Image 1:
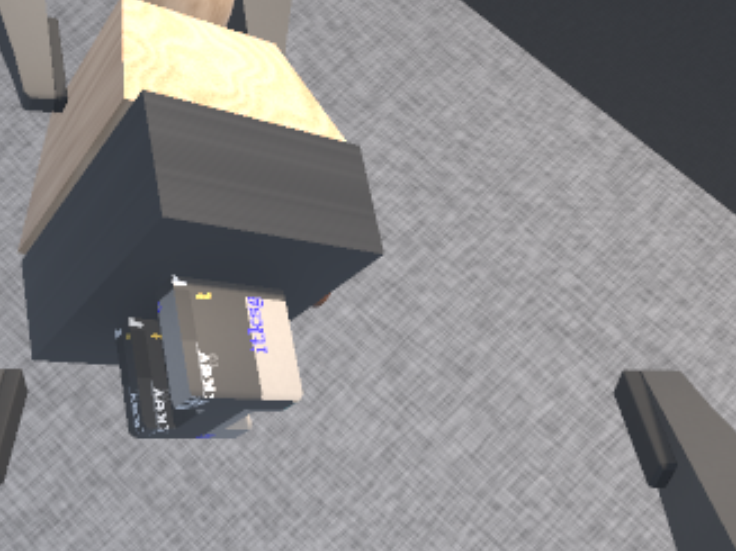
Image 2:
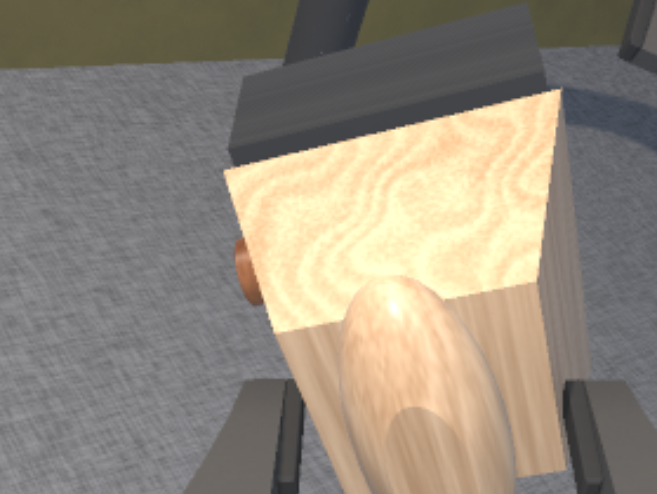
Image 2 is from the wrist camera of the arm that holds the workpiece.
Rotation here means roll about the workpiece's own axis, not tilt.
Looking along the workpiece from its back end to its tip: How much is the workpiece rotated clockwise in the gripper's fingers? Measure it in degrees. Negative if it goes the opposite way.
-14
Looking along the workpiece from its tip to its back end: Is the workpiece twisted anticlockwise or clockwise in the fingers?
clockwise
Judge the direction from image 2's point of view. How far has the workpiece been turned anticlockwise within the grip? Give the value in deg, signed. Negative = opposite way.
14
